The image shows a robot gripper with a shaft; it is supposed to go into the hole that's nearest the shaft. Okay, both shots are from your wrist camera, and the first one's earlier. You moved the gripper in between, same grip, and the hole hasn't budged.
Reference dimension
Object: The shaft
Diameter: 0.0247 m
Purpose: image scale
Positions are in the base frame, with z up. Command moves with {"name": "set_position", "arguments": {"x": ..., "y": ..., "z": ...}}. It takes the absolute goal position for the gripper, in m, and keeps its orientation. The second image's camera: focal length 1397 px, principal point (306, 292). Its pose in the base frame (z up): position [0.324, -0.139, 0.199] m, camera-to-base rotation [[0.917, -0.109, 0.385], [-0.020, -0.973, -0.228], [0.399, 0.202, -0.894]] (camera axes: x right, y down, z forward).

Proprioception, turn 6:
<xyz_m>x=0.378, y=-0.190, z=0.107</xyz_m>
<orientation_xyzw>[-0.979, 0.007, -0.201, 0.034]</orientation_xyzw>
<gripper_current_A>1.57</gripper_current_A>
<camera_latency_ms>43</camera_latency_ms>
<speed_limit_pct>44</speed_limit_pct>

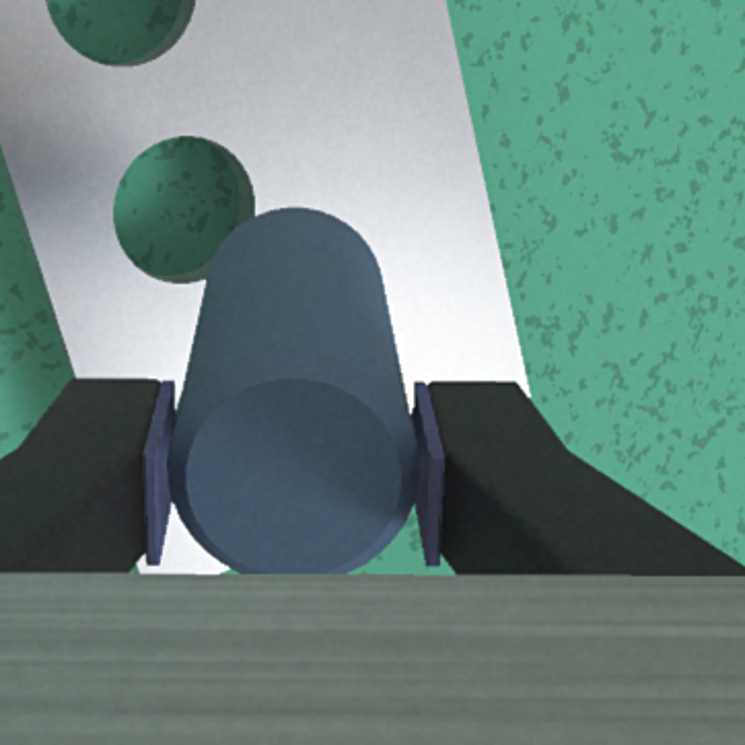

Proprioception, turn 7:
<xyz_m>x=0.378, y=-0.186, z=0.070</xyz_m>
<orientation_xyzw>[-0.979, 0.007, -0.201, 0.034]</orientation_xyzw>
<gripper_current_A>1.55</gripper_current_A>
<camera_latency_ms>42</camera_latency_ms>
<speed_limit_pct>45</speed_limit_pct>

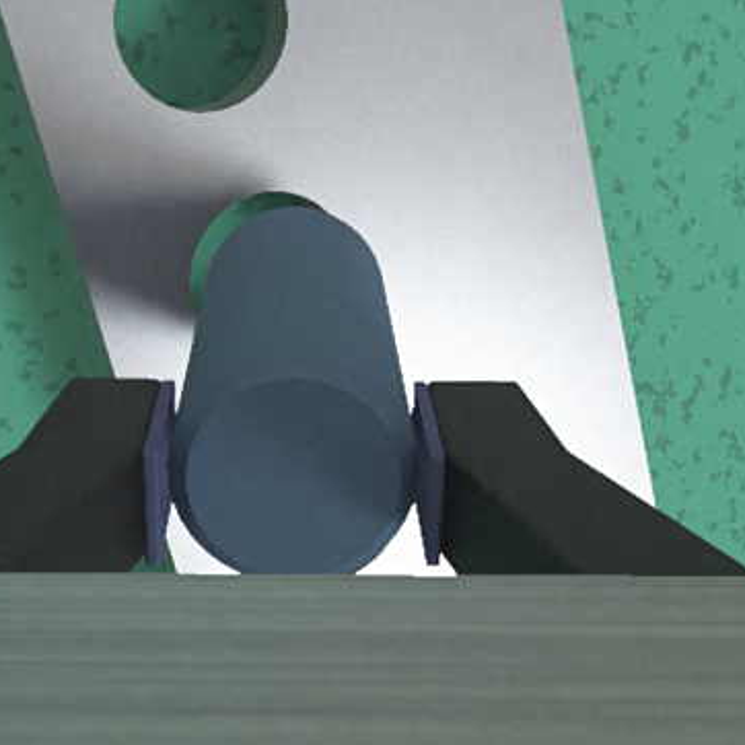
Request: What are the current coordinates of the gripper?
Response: x=0.378, y=-0.186, z=0.070

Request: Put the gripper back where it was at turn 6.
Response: {"name": "set_position", "arguments": {"x": 0.378, "y": -0.190, "z": 0.107}}
